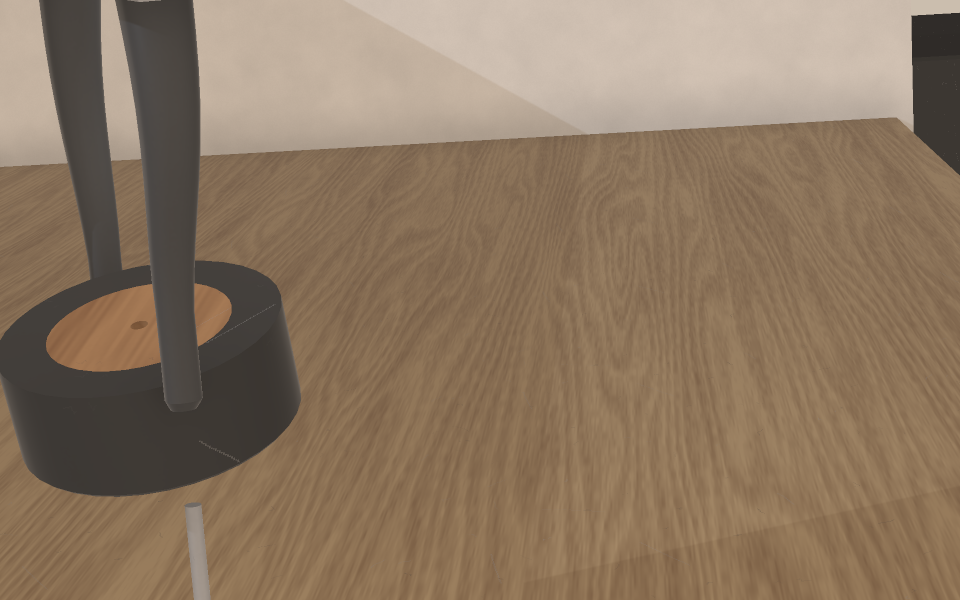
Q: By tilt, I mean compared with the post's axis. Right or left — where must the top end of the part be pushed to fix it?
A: It must be pushed to the right.
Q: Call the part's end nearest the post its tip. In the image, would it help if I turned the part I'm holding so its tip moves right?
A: No
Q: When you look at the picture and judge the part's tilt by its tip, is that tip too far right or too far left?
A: The tip is too far right.
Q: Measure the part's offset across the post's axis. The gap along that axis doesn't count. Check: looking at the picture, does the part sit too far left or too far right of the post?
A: Too far left
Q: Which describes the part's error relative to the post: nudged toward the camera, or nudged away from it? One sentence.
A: It's nudged away from the camera.
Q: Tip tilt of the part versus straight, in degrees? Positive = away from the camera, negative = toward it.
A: +14°
